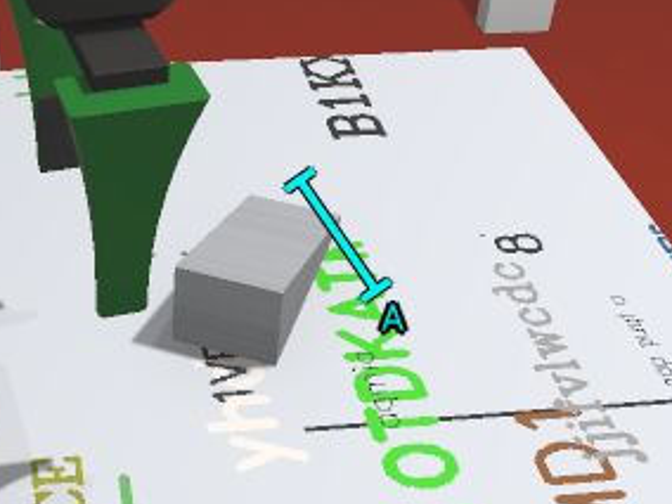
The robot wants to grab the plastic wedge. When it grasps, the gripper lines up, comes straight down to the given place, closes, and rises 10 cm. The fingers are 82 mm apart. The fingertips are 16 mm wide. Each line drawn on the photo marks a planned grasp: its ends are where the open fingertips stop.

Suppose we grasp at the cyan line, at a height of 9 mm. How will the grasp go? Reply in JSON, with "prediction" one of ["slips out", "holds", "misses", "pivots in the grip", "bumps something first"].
{"prediction": "slips out"}
